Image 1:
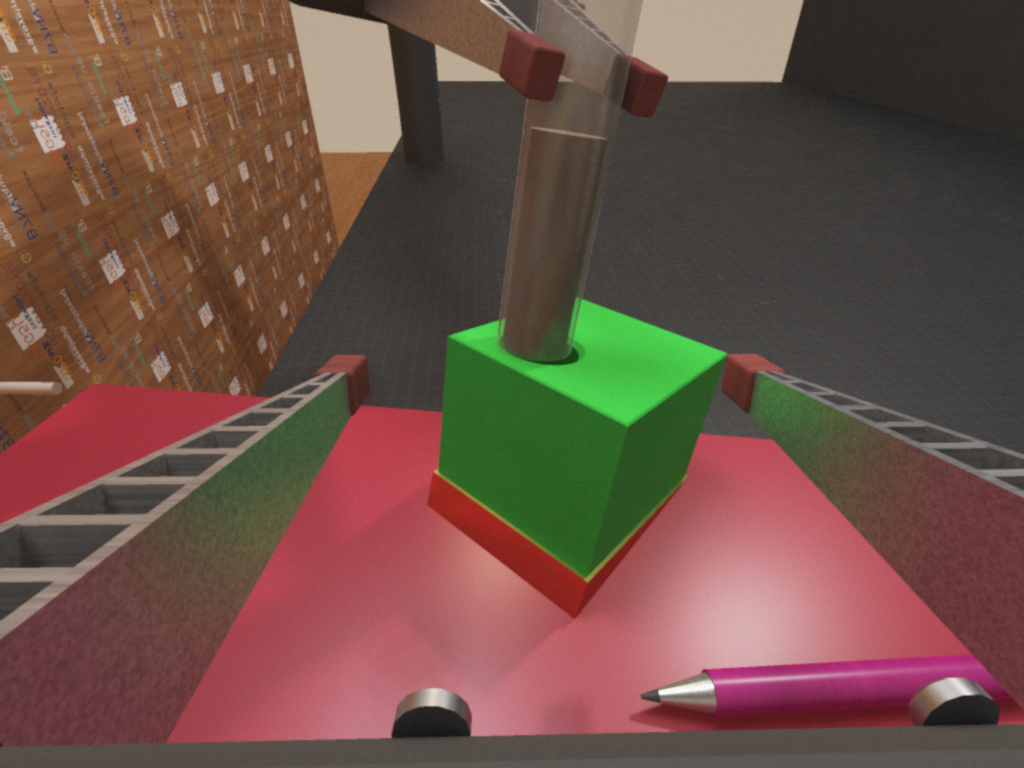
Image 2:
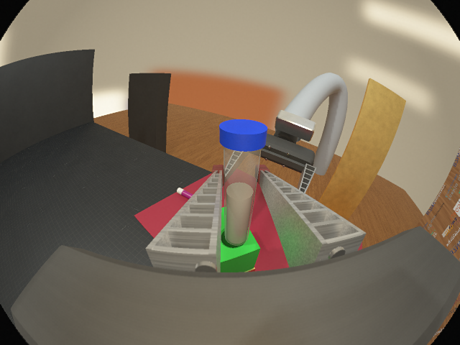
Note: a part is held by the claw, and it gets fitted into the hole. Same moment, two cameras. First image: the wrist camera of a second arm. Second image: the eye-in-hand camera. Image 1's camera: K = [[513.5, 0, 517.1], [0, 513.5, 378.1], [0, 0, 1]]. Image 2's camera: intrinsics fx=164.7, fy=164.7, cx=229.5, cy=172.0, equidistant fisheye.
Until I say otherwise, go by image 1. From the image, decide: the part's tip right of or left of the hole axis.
Left
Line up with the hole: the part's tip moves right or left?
Right
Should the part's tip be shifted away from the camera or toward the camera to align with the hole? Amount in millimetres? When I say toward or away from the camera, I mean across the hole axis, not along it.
Away, 3 mm
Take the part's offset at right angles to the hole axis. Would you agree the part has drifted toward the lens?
Yes
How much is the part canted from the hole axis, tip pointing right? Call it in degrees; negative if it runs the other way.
0
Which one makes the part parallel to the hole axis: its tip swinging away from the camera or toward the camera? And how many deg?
Toward, 1°
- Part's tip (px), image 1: x=533, y=346
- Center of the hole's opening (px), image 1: x=542, y=345
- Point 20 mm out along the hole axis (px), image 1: x=551, y=294
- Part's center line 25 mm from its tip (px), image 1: x=544, y=281
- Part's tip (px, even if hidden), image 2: x=236, y=236
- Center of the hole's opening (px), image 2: x=232, y=236
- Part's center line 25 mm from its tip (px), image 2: x=237, y=223
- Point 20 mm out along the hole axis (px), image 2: x=233, y=226
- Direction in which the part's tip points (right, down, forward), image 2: [-0.01, 0.82, 0.57]
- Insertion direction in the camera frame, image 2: [-0.01, 0.82, 0.58]
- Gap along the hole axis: 0 mm
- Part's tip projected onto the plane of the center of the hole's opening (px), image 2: x=236, y=236
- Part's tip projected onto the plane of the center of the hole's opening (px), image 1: x=533, y=347
